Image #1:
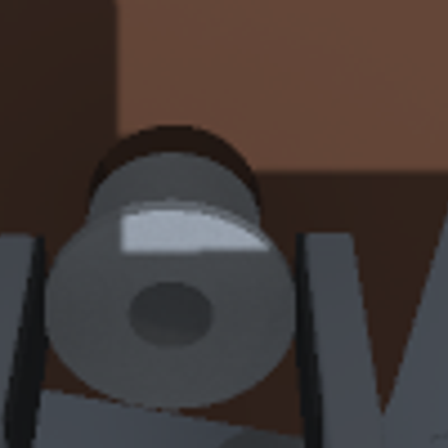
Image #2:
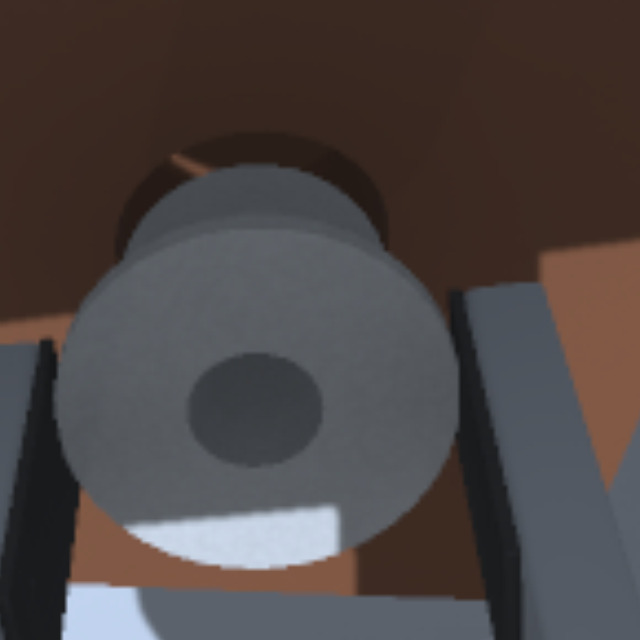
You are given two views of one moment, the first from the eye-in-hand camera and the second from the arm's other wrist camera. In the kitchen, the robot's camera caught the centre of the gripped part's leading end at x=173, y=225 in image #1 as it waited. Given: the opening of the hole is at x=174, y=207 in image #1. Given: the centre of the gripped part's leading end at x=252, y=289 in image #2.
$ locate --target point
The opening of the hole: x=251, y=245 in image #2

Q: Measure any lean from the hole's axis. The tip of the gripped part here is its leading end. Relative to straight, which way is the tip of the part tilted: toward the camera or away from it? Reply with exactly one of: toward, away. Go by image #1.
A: toward

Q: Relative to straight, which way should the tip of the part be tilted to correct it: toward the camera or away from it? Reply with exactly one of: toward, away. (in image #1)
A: away
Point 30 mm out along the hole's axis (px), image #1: x=164, y=312
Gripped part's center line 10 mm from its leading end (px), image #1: x=172, y=274
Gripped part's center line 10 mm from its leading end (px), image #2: x=253, y=355
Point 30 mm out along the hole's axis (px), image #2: x=270, y=524
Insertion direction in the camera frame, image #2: [0.03, -0.77, 0.64]
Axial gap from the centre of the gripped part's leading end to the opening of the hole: 5.5 mm
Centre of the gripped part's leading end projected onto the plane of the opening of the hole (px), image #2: x=249, y=244
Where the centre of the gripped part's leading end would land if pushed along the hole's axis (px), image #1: x=175, y=209
